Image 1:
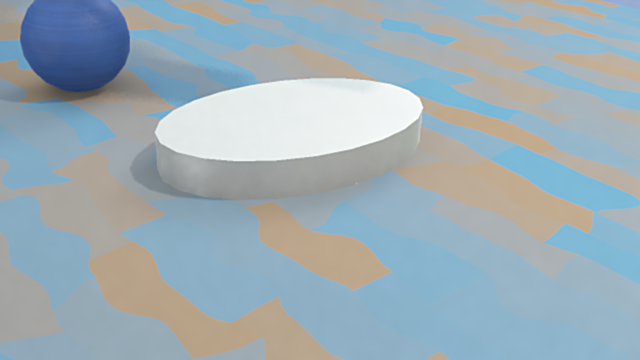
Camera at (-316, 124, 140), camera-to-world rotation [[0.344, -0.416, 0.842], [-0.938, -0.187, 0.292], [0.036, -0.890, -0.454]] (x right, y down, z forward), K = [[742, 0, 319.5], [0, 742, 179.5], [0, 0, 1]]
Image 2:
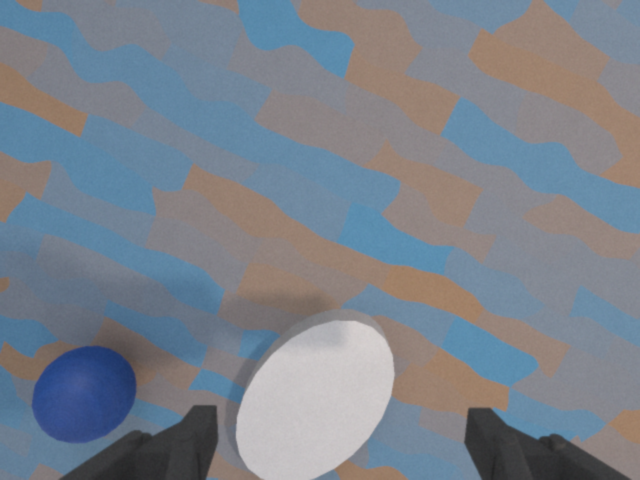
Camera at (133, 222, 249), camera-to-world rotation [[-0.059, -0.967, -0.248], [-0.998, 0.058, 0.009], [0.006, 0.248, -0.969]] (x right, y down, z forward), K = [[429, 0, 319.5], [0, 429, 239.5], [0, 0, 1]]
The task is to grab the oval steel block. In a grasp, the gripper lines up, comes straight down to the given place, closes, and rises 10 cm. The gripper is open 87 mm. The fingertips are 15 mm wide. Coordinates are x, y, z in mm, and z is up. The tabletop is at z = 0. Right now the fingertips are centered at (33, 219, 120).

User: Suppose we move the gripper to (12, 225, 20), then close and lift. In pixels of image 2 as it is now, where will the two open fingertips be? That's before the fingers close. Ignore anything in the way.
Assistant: (250, 341) and (398, 342)

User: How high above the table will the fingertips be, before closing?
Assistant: 20 mm

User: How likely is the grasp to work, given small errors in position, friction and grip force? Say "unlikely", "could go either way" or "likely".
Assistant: unlikely
